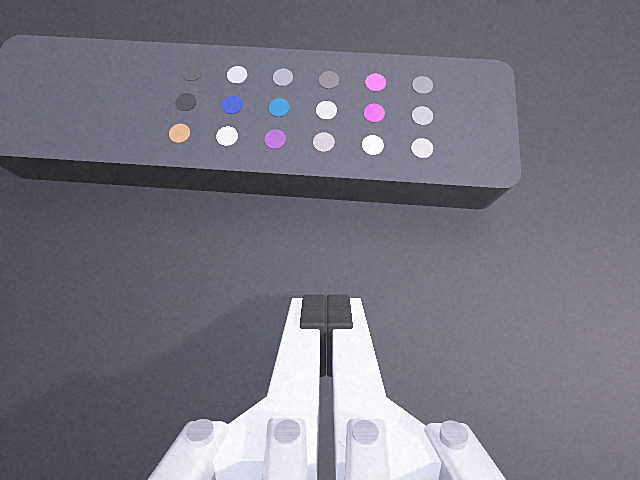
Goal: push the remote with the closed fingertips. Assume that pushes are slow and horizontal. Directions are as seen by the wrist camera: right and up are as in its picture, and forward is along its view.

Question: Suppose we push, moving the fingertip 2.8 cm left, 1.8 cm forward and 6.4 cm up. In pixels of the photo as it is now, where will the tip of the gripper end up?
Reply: (247, 124)

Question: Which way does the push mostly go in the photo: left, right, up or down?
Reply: up

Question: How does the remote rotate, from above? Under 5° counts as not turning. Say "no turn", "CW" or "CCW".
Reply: no turn

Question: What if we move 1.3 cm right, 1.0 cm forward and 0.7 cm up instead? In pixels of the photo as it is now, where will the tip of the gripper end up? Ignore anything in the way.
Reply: (363, 292)

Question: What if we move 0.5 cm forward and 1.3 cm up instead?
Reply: (325, 275)
